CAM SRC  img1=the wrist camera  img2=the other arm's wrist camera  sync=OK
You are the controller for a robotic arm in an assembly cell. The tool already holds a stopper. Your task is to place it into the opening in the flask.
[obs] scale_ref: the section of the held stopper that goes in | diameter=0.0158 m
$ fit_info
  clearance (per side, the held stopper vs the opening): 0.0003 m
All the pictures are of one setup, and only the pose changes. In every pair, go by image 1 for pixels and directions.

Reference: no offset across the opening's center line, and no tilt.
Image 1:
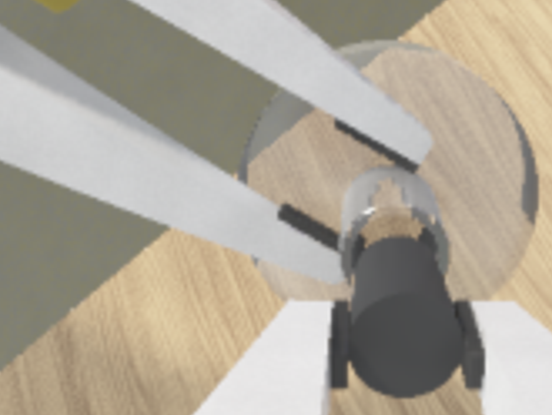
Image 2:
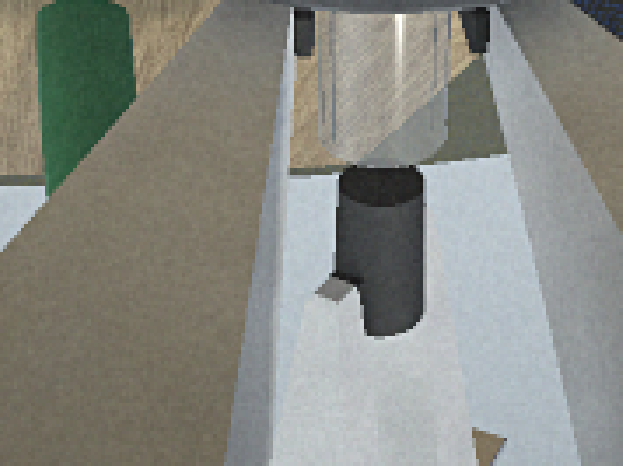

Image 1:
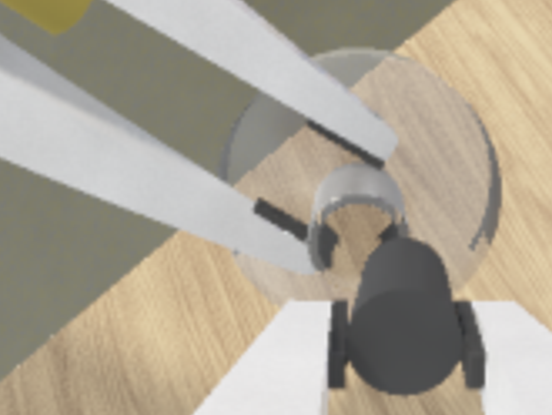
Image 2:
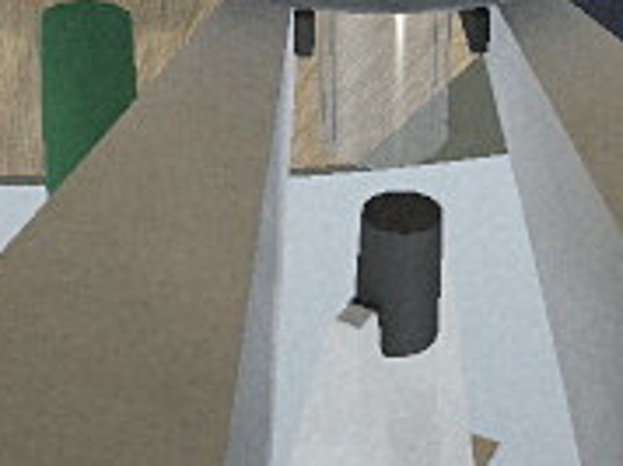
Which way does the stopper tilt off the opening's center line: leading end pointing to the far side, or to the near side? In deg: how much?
0°

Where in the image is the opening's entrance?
x=358, y=243

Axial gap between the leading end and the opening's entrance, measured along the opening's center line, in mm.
20.7 mm

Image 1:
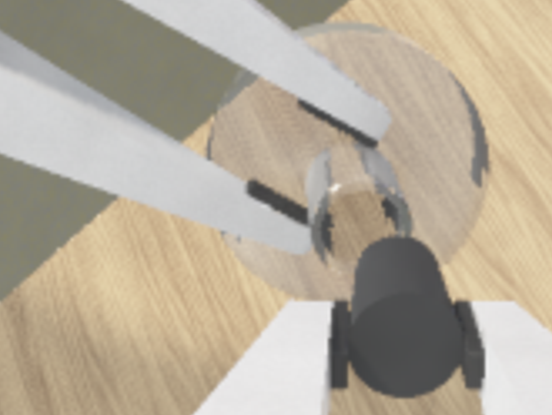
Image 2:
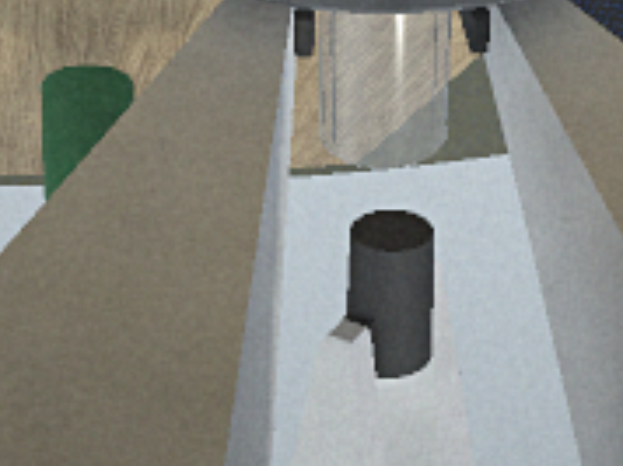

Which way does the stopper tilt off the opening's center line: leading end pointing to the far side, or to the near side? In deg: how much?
4° to the far side

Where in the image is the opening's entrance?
x=361, y=229

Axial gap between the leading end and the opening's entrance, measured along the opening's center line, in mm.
22.6 mm

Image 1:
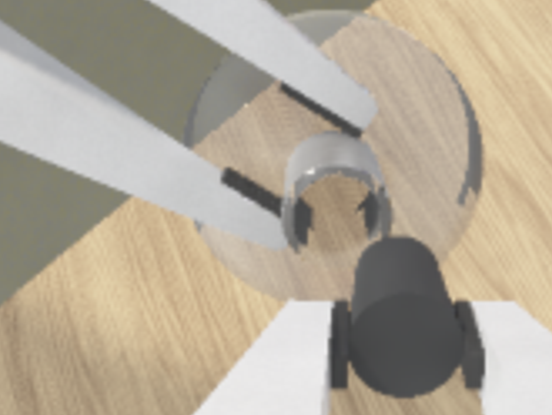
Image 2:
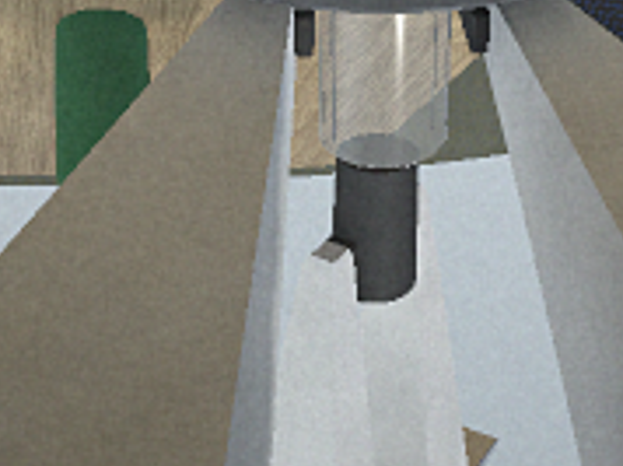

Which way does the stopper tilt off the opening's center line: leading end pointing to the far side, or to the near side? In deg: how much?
1° to the far side

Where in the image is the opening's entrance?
x=336, y=218

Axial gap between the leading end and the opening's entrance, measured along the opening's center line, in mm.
11.1 mm

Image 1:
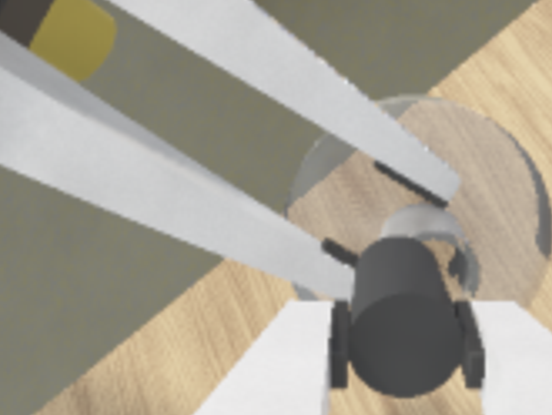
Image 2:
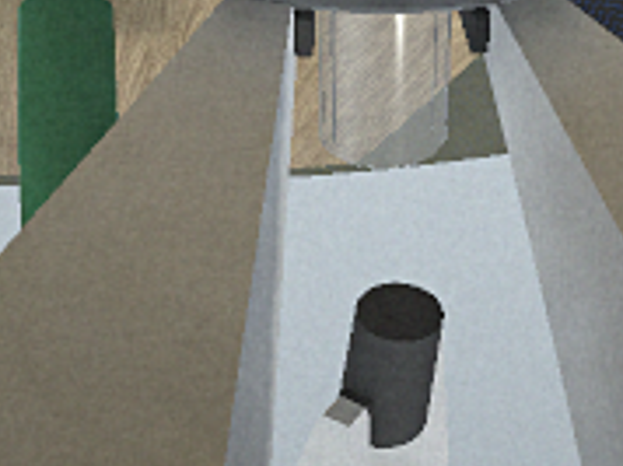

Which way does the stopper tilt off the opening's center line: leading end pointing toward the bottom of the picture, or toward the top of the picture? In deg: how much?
5° up

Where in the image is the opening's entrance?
x=432, y=277

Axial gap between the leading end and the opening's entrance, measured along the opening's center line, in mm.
28.7 mm

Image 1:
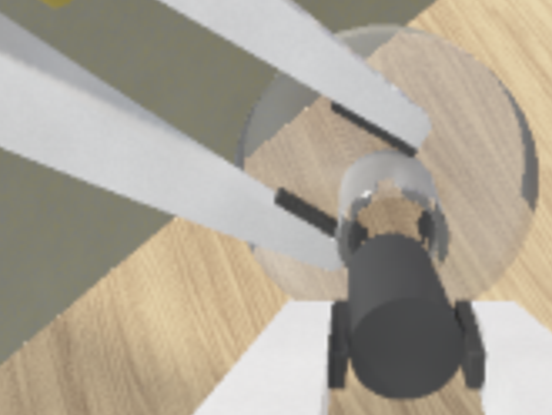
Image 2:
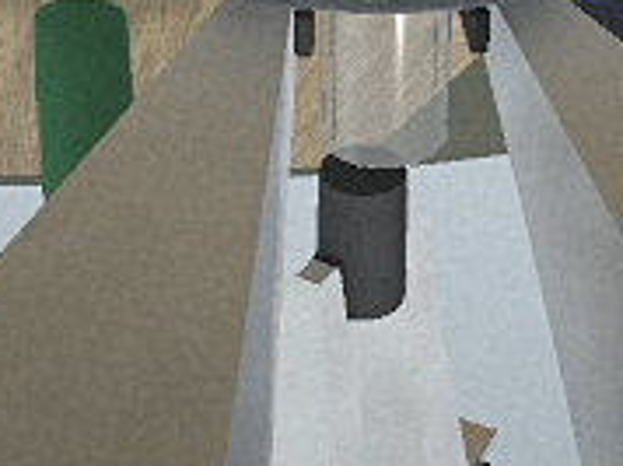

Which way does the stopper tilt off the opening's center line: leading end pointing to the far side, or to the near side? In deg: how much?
3° to the near side

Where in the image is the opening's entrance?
x=393, y=240

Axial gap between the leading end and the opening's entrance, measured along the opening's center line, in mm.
7.4 mm
